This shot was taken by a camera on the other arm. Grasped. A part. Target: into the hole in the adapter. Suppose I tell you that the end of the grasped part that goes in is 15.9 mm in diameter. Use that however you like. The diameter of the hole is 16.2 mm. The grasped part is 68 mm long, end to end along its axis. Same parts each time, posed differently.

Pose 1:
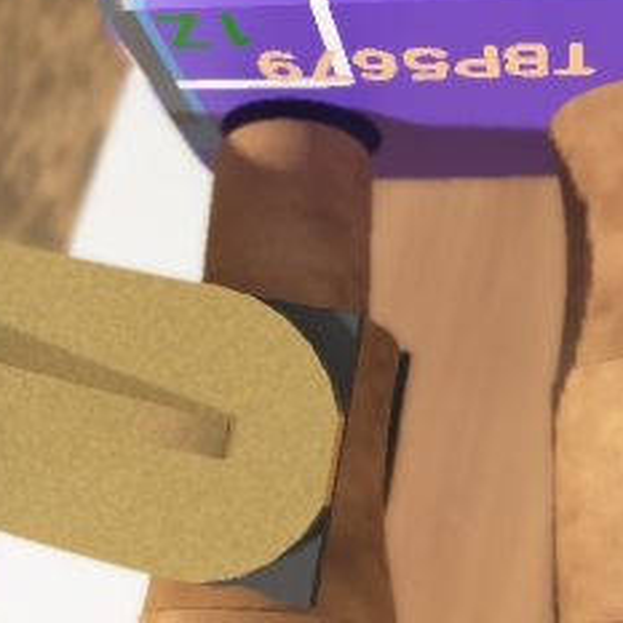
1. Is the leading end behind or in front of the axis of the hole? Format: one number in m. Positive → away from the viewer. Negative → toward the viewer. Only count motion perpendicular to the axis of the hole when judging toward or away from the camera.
-0.0016
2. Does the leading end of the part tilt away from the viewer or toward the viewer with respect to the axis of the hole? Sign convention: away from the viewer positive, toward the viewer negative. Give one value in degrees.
+6
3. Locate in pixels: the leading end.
(294, 160)

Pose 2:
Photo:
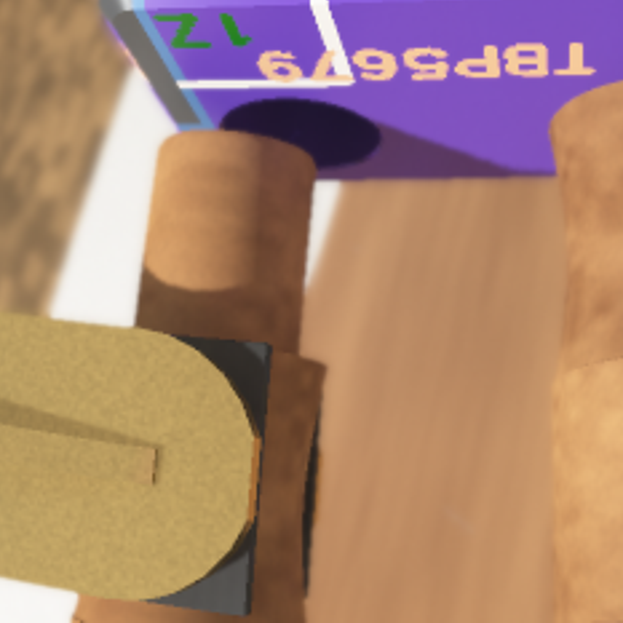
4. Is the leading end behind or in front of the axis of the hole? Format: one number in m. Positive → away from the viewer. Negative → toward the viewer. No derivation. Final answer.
-0.0026
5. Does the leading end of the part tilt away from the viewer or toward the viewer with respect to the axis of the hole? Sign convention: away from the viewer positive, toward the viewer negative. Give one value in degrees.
-8
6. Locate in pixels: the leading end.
(237, 154)

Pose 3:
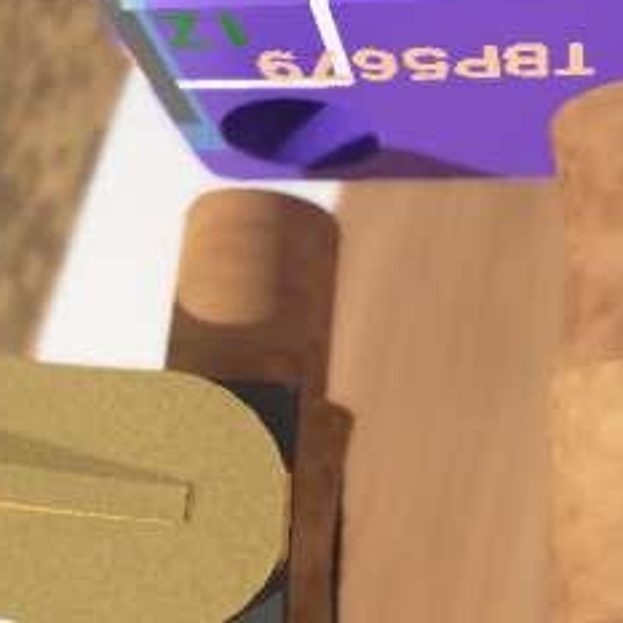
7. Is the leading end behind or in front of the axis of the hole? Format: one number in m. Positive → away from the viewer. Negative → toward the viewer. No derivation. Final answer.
+0.0030
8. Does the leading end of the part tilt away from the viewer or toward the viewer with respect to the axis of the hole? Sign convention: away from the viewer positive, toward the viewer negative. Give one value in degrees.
+1
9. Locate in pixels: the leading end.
(263, 217)

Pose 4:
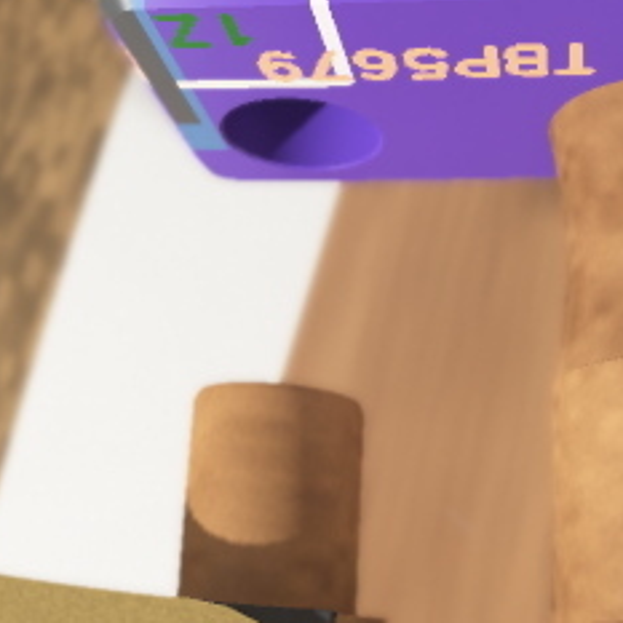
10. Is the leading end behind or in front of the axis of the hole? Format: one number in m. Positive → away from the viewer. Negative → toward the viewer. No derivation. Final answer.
0.0000
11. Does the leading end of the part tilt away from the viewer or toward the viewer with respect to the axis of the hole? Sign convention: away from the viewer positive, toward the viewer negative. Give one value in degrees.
0
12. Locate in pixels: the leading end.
(279, 400)
